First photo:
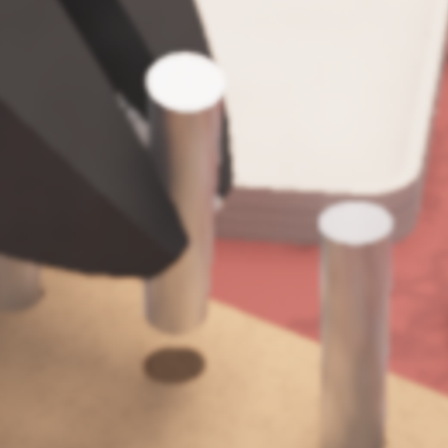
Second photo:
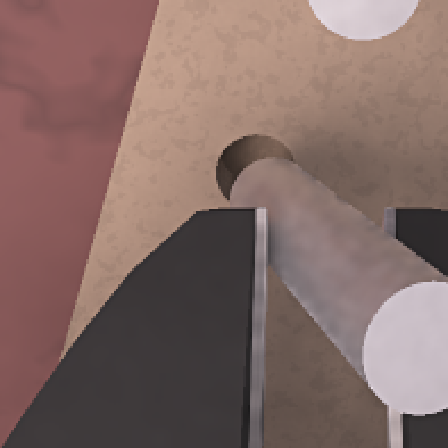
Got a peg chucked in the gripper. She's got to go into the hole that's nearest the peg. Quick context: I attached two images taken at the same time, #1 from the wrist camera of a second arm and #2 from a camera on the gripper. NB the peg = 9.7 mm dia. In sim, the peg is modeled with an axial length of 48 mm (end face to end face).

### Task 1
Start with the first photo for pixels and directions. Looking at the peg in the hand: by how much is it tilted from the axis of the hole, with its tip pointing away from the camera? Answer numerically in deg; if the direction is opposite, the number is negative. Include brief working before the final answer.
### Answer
If it were straight, the peg would be seen about 55° from end-on
It's seen about 39° from end-on
Its rear end leans 55 - 39 = 16° nearer to the camera, so its tip points further from the camera
Answer: 16
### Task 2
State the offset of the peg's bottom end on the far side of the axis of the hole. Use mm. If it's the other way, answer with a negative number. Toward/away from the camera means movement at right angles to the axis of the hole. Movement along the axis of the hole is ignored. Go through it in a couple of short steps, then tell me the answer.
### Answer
The first photo: tip at [175, 310], hole at [174, 364]
The second photo: tip at [271, 200], hole at [256, 173]
Let g be the gap along the axis, d the offset away from the first photo's camera, and s the offset to the right in the first photo
s ≈ 0.5 mm
In the first photo it looks 8.1 mm out along the axis: 0.8 g + 0.6 d = 8.1
In the second photo it looks 1.8 mm across the axis (right is positive): -0.91 d - 0.42 s = 1.8
Solving: g = 11.8 mm, d = -2.2 mm
Answer: -2.2
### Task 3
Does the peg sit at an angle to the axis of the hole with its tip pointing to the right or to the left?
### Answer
left
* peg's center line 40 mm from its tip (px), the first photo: [184, 122]
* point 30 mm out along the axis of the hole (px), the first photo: [166, 198]
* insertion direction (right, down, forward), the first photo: [0.03, 0.79, 0.62]
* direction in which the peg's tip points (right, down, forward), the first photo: [-0.04, 0.59, 0.81]
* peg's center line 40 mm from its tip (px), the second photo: [391, 314]
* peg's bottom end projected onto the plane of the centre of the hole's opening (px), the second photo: [271, 162]
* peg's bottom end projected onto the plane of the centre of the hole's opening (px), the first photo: [178, 373]
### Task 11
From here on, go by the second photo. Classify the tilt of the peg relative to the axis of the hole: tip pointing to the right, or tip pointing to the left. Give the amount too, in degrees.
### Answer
left, 13°
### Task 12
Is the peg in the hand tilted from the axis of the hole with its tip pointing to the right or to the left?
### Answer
left
